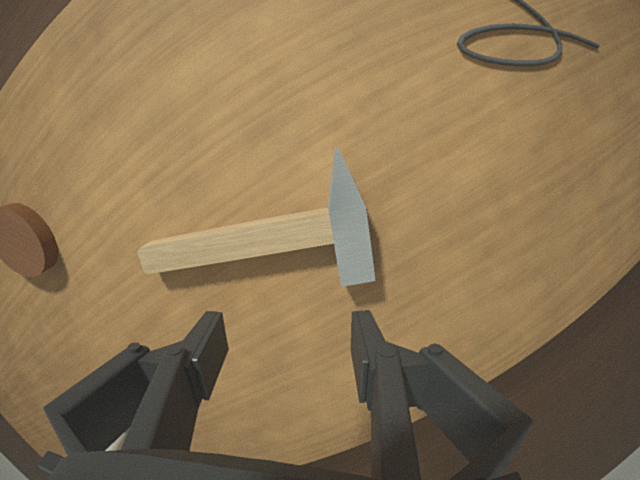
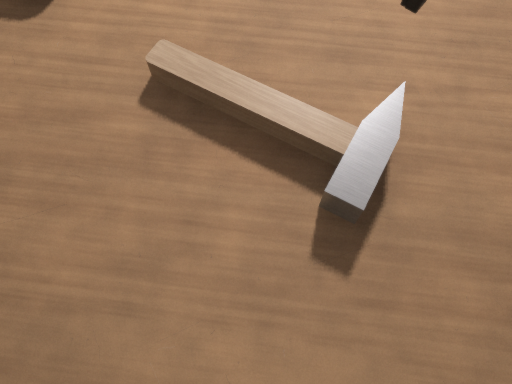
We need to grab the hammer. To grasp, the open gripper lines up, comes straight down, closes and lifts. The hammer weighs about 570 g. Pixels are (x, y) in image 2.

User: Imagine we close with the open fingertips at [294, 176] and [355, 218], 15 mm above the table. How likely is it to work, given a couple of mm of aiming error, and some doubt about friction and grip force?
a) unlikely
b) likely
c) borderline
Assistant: c
